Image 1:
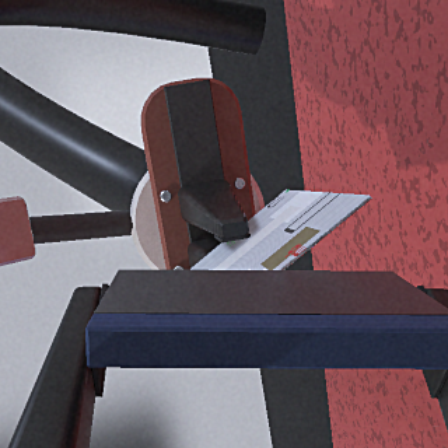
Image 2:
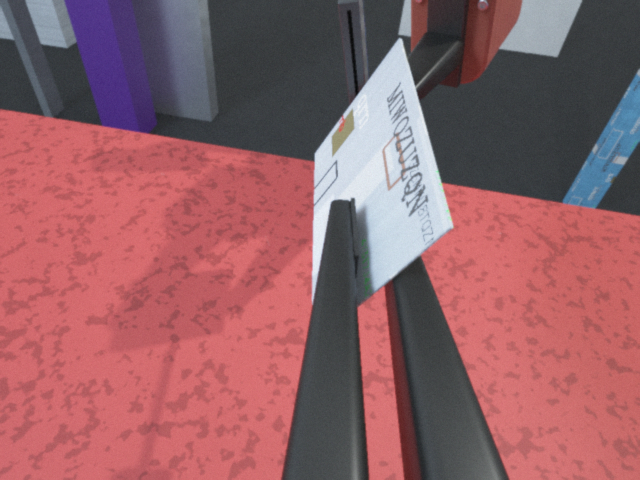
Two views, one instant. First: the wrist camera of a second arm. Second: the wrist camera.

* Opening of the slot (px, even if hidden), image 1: (255, 284)
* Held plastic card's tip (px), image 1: (274, 276)
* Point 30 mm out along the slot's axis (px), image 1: (244, 259)
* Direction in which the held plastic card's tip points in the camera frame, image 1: [0.08, 0.24, -0.97]
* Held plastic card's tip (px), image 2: (353, 102)
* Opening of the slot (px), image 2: (356, 86)
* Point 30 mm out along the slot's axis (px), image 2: (355, 140)
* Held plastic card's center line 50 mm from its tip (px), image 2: (361, 193)
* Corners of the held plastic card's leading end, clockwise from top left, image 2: (396, 41), (399, 42), (318, 151), (316, 150)
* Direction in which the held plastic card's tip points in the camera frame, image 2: [0.00, -0.74, 0.68]
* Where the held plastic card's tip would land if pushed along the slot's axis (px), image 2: (353, 97)
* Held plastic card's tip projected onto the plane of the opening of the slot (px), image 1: (275, 278)
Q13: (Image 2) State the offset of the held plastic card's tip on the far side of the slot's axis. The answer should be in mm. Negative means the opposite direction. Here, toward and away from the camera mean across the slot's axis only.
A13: +4.6
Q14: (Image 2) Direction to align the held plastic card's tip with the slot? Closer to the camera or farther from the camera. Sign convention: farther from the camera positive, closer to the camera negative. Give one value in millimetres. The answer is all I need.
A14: -4.6
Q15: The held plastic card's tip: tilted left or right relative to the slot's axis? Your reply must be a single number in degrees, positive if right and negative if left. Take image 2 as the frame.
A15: -3
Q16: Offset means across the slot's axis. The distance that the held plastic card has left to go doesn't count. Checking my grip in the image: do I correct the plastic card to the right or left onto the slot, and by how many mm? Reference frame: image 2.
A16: Right, 0.8 mm
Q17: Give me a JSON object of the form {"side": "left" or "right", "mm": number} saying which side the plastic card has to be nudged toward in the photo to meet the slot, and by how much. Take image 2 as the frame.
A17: {"side": "right", "mm": 0.8}
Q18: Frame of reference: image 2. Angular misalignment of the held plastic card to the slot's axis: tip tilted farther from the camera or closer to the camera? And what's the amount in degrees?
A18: Farther, 4°
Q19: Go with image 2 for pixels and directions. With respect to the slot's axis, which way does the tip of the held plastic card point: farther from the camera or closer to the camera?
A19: Farther
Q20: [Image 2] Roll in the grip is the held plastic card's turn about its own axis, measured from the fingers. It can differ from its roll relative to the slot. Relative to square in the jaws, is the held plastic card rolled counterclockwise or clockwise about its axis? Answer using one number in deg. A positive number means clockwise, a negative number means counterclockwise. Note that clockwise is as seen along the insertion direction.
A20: +30
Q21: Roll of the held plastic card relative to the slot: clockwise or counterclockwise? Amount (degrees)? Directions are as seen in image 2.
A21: Clockwise, 40°
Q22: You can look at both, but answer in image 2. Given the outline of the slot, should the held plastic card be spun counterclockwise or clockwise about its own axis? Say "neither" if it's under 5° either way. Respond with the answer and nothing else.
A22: Counterclockwise
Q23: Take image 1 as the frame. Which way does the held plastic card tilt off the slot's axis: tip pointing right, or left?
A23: Right
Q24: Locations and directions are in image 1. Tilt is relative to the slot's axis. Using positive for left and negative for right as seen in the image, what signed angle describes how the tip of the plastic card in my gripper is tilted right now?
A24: -4°
